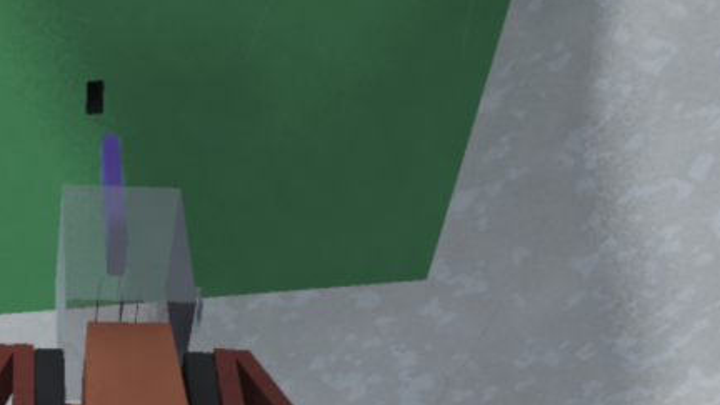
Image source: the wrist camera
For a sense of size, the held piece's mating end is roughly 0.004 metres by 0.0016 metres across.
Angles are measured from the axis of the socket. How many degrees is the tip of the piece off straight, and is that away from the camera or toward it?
3°, away from the camera

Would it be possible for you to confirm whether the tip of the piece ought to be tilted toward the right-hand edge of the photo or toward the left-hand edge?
It ought to be tilted toward the left-hand edge.

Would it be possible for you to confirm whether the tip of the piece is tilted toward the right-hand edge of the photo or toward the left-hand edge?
It is tilted toward the right-hand edge.

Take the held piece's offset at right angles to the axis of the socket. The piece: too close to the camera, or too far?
Too far

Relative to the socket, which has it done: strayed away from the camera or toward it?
away

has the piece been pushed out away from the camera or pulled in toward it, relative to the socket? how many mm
pushed out away from the camera, 1 mm
